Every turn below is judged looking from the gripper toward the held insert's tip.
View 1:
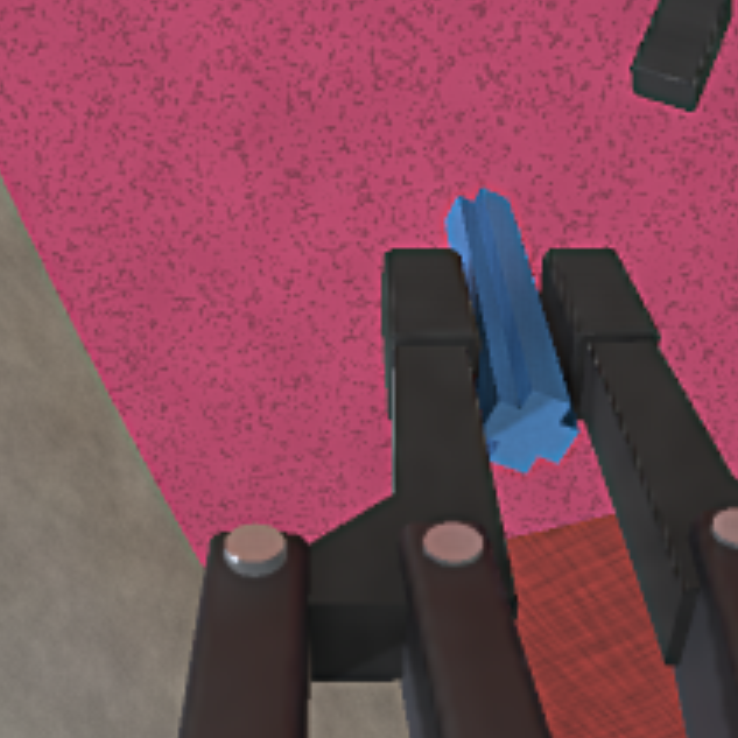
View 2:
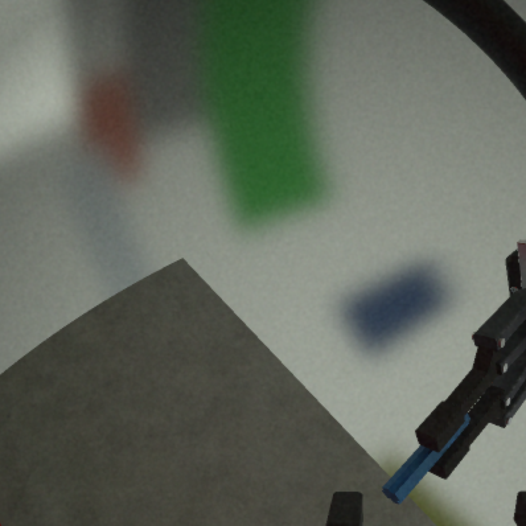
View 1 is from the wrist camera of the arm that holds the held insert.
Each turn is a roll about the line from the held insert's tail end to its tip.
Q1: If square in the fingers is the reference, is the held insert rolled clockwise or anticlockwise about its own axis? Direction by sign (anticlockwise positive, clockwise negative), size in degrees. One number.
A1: -24
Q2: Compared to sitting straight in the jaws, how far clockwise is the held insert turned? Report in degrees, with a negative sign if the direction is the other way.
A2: 24
